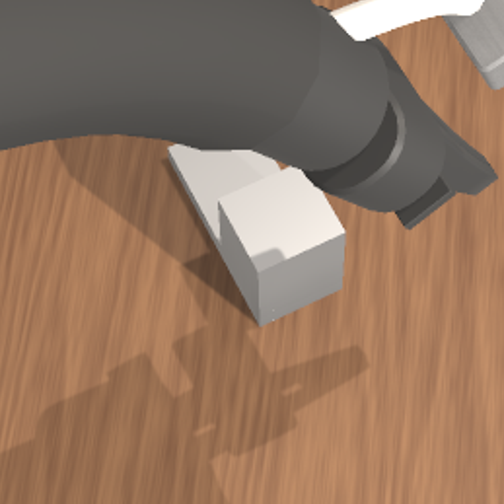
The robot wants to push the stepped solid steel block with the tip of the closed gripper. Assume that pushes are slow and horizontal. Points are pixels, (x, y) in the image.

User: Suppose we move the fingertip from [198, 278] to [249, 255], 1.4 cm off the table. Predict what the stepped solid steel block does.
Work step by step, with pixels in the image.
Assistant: In the image, it goes mostly right.
The center of mass is at [270, 231]. Projected to the push's height, it's at [271, 243].
The push's line passes through the center of mass.
Pushing right, through the center of mass, slides it with almost no turn.
Answer: It slides along with almost no turn.
